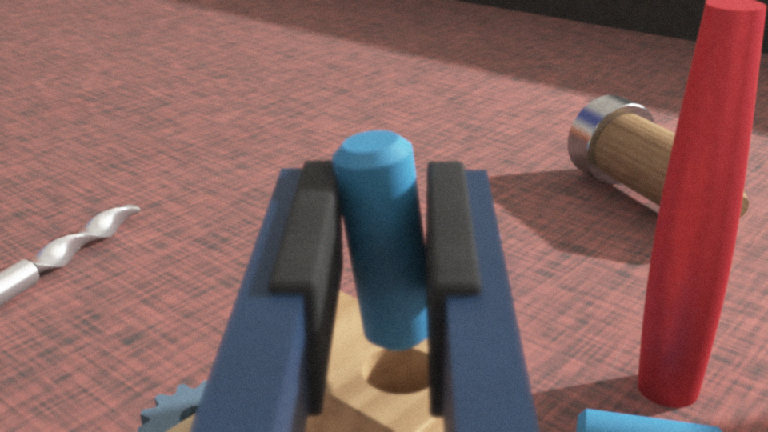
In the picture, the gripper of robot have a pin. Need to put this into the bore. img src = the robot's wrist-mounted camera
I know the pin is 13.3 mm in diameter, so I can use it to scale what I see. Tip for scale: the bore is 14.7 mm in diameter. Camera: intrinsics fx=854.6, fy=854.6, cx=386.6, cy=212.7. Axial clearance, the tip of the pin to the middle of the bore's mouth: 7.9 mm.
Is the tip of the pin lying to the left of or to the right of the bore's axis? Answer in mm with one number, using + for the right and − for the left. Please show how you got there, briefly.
Lower end at (400, 335), bore at (400, 369)
Gap along the axis ≈ 7.9 mm
Pushed straight in, it lands at (400, 370)
Its miss has a component of 0.2 px to the left
Scale that way ≈ 5.33 px/mm
Offset = 0.2 / 5.33 = 0.0 mm
Answer: 0.0
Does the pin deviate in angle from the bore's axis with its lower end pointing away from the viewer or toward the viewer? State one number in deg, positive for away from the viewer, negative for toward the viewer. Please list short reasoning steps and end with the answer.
Lower end at (400, 335)
30 mm back along its center line: (377, 188)
If it were straight, that would be at (401, 186)
The difference has a component of 0.9 px toward the viewer
At about 2.47 px/mm, that's 0.9 / 2.47 = 0.4 mm
Its upper end leans asin(0.4 / 30) = 1° that way, so its lower end points away from the viewer
Answer: 1
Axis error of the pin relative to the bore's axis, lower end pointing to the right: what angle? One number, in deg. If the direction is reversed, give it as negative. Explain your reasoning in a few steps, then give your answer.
Lower end at (400, 335)
30 mm back along its center line: (377, 188)
If it were straight, that would be at (401, 186)
The difference has a component of 23.9 px to the left
At about 5.95 px/mm, that's 23.9 / 5.95 = 4.0 mm
Its upper end leans asin(4.0 / 30) = 8° that way, so its lower end points to the right
Answer: 8
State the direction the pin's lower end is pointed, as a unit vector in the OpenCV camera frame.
[0.14, 0.89, 0.44]
